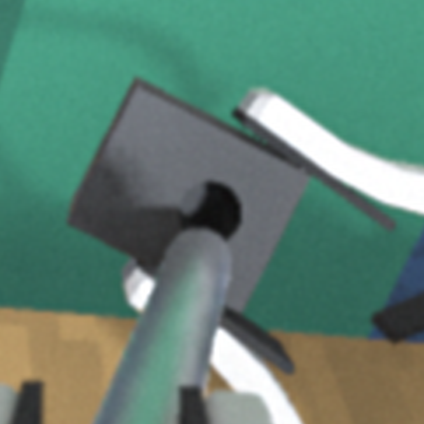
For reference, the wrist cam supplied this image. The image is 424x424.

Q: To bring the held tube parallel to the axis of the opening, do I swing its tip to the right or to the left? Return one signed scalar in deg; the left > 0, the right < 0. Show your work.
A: Tip at (198, 261)
50 mm back along its center line: (168, 356)
If it were straight, that would be at (222, 342)
The difference has a component of 53.7 px to the left
At about 8.71 px/mm, that's 53.7 / 8.71 = 6.2 mm
Its back end leans asin(6.2 / 50) = 7° that way, so its tip points to the right
Final answer: 7
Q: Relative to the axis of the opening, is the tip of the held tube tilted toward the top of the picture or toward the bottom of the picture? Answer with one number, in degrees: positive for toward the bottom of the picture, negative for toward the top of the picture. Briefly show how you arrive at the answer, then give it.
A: Tip at (198, 261)
50 mm back along its center line: (168, 356)
If it were straight, that would be at (222, 342)
The difference has a component of 14.4 px toward the bottom of the picture
At about 8.8 px/mm, that's 14.4 / 8.8 = 1.6 mm
Its back end leans asin(1.6 / 50) = 2° that way, so its tip points toward the top of the picture
Final answer: -2
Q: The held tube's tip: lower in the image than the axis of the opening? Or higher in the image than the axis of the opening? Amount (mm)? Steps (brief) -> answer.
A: Tip at (198, 261), opening at (210, 213)
Gap along the axis ≈ 21.8 mm
Pushed straight in, it lands at (191, 237)
Its miss has a component of 23.9 px toward the bottom of the picture
Scale that way ≈ 6.06 px/mm
Offset = 23.9 / 6.06 = 3.9 mm
Final answer: 3.9 mm lower
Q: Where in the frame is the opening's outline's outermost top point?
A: (210, 180)
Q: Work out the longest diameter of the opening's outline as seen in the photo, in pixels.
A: 65
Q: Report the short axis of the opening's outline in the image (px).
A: 64
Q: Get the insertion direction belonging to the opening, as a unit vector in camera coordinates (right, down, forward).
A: [-0.03, 0.03, 1.00]
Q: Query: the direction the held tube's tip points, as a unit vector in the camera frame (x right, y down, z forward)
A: [0.09, 0.00, 1.00]
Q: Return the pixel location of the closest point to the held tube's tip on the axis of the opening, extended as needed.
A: (219, 235)
